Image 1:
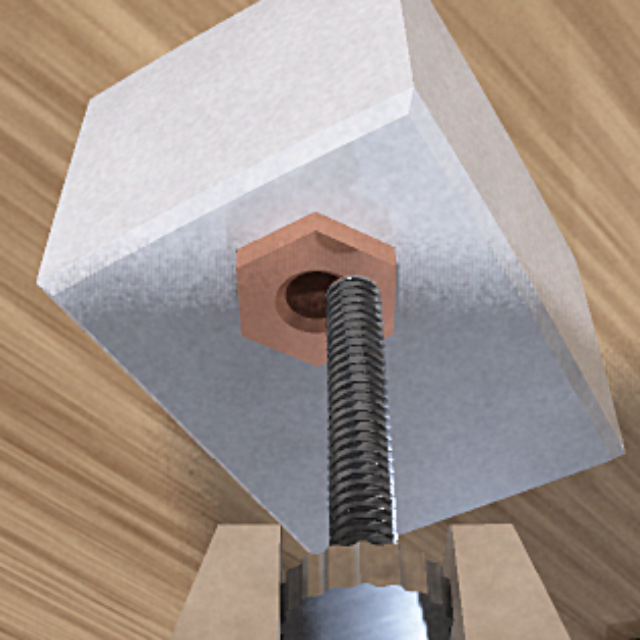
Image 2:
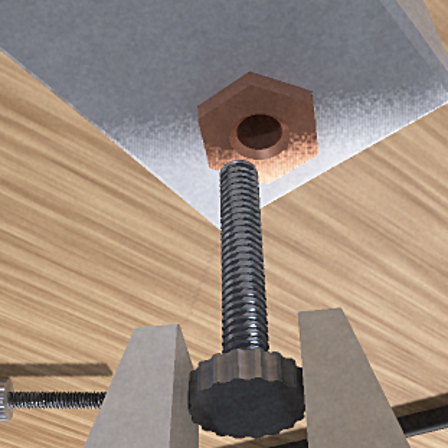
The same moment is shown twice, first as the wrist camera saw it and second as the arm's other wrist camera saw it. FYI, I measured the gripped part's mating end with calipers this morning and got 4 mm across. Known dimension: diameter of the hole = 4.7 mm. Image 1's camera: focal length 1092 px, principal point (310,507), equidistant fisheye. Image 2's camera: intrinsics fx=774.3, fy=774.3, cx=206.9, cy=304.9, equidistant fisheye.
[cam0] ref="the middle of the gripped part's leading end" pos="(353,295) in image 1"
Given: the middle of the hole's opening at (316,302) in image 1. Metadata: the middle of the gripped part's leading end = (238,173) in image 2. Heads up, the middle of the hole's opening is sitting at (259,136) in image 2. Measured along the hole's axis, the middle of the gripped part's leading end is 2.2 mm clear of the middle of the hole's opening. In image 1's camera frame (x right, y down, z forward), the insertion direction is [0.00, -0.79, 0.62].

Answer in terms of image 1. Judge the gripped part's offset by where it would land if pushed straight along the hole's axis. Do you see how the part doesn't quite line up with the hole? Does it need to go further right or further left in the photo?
It needs to go further left.
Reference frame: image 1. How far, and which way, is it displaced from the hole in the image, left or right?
2.6 mm right
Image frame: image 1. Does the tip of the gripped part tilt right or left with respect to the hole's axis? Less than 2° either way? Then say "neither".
neither
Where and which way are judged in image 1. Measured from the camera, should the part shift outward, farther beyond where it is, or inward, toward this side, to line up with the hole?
Outward
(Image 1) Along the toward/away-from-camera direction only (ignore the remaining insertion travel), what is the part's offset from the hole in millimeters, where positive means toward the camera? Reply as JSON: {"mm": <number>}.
{"mm": 2.5}
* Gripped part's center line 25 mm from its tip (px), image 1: (364,592)
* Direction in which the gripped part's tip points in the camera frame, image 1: [0.00, -0.79, 0.62]
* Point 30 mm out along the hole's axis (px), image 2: (277,391)
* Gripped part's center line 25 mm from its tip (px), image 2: (246,382)
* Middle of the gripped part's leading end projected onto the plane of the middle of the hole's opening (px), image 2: (238,158)
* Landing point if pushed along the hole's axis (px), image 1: (352,275)
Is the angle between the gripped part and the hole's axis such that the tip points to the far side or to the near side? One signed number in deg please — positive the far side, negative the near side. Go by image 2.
0.0
